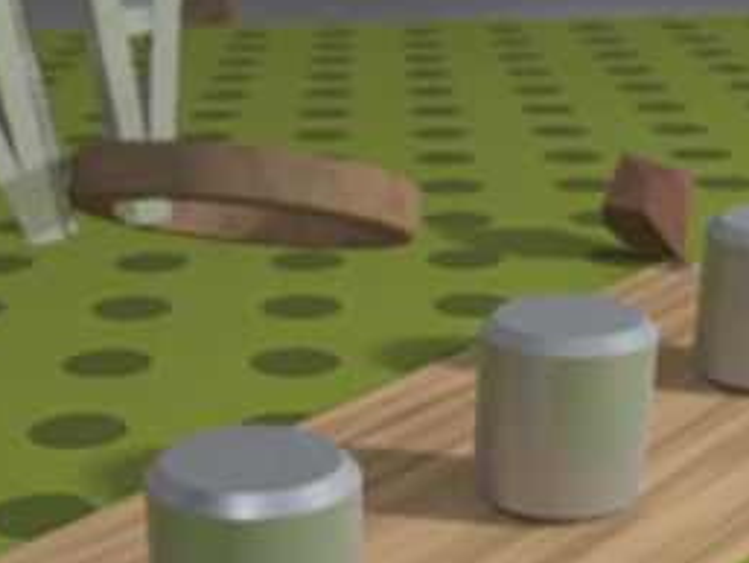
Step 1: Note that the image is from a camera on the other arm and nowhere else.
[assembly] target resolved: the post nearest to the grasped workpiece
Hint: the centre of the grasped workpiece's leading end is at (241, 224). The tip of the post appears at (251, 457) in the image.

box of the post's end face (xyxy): [160, 425, 343, 493]
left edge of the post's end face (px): (160, 460)
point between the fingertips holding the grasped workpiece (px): (98, 218)
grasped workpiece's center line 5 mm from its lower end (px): (246, 175)
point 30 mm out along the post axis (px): (244, 184)
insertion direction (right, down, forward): [0.03, 0.87, 0.50]
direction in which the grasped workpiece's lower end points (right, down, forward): [-0.10, 0.98, 0.16]
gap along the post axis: 24.9 mm
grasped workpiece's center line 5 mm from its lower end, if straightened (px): (240, 176)
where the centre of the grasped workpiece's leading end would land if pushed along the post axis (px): (247, 443)
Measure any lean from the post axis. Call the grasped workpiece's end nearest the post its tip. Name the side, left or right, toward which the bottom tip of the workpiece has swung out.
left
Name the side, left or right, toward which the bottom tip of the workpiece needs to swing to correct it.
right
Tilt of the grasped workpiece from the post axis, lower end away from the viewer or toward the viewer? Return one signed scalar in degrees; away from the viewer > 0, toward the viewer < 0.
-21
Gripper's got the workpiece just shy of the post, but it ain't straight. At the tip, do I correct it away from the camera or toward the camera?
Away
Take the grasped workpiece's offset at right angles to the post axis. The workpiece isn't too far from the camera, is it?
Yes, it is.
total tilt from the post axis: 22°
